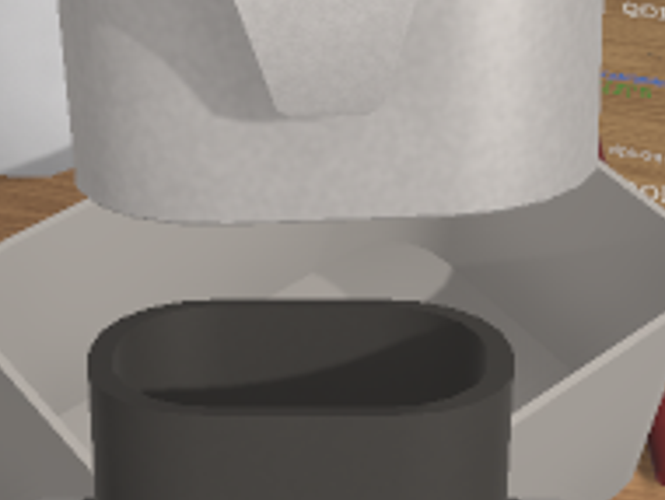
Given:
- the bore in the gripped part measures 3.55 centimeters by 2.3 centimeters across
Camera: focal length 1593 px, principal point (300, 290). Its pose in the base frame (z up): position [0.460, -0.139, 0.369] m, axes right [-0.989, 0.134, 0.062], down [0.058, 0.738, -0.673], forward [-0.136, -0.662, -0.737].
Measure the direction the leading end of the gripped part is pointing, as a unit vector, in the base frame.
[-0.04, 0.42, -0.91]
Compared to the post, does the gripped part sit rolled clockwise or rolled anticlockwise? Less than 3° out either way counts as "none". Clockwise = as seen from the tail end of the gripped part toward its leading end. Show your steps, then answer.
Across its leading end, its midline runs from (77, 170) to (593, 150)
Matched to the post, that would run from (77, 170) to (593, 150)
So it's rolled about 0°
Answer: none
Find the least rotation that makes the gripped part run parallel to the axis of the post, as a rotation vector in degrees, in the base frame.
[0, -2, -1]
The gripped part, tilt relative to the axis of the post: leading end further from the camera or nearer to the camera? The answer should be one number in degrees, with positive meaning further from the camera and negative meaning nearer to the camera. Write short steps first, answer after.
Leading end at (335, 160)
10 mm back along its center line: (330, 29)
If it were straight, that would be at (336, 29)
The difference has a component of 0.1 px nearer to the camera
At about 3.36 px/mm, that's 0.1 / 3.36 = 0.0 mm
Its tail end leans asin(0.0 / 10) = 0° that way
Answer: 0
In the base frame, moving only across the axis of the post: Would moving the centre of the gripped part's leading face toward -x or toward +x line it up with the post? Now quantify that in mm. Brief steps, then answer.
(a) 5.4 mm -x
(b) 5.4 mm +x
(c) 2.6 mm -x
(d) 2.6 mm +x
Move to the right ≈ -2.6 mm, along [-0.99, 0.14, 0.07]
Move further from the camera ≈ -0.1 mm, along [-0.16, -0.90, -0.41]
x: -2.6 × -0.99 + -0.1 × -0.16 = 2.6 mm
Answer: d
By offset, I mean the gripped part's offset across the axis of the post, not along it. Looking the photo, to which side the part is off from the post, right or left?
Right
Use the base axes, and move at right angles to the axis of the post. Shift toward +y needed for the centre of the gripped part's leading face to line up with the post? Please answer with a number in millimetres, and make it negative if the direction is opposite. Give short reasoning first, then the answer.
Move to the right ≈ -2.6 mm, along [-0.99, 0.14, 0.07]
Move further from the camera ≈ -0.1 mm, along [-0.16, -0.90, -0.41]
y: -2.6 × 0.14 + -0.1 × -0.9 = -0.3 mm
Answer: -0.3
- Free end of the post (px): (301, 352)
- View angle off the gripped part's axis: 71°
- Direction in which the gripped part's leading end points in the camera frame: [0.04, 0.92, 0.40]
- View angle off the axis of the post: 65°
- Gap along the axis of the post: 16.0 mm
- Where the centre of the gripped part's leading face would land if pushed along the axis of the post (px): (333, 352)
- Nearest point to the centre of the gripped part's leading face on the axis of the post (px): (301, 160)
